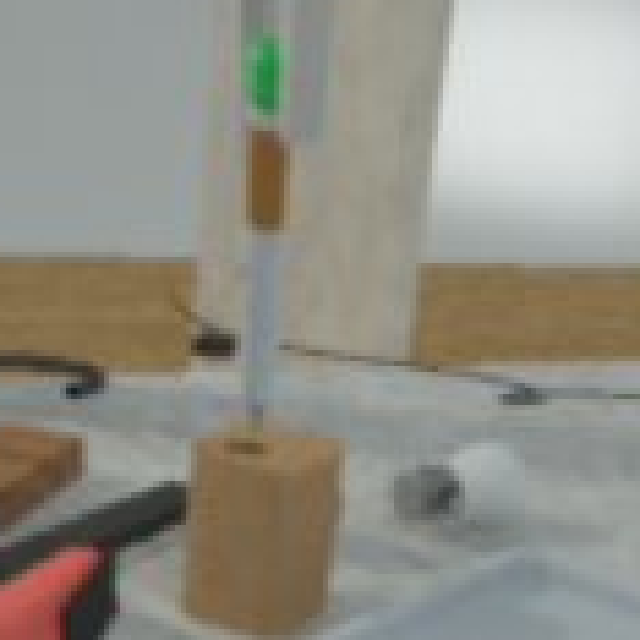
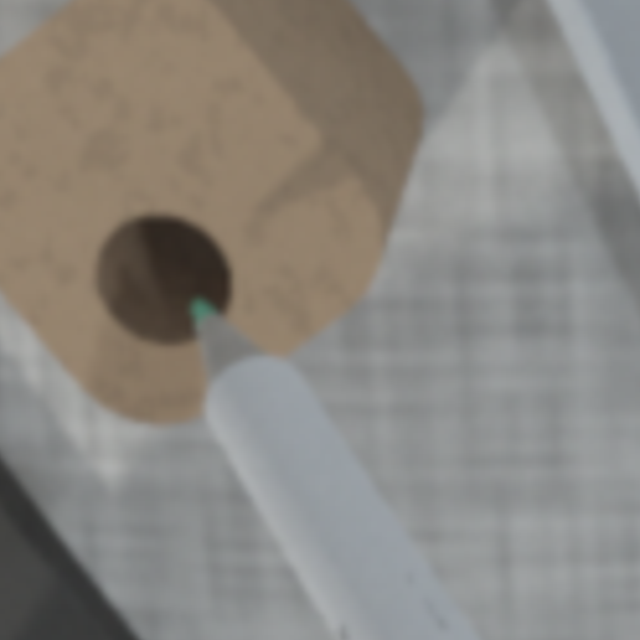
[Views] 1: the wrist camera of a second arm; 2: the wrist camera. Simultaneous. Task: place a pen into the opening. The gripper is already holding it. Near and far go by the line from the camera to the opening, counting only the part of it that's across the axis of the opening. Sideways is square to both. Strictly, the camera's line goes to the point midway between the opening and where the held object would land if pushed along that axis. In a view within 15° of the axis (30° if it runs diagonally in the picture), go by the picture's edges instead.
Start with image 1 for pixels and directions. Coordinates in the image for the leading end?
(255, 431)
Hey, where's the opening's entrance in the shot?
(247, 447)
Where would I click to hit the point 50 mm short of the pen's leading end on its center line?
(262, 281)
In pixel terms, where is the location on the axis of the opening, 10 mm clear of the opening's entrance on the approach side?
(250, 410)
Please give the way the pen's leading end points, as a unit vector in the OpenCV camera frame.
[-0.09, 0.55, 0.83]
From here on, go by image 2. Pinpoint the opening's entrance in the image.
(163, 280)
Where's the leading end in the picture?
(198, 303)
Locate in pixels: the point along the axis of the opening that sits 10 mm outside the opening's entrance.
(140, 316)
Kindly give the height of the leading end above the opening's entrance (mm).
5.6 mm
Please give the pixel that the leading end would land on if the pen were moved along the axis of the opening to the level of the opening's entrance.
(209, 284)
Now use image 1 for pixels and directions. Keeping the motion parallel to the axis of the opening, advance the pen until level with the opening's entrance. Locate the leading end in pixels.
(253, 452)
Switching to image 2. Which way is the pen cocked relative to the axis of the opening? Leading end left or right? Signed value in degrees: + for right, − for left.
-32
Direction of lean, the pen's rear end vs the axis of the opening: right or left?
right
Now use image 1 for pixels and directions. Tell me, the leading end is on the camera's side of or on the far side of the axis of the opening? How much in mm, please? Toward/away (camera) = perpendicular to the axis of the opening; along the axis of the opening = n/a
camera's side, 3.7 mm
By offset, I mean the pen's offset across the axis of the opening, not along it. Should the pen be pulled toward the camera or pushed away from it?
pushed
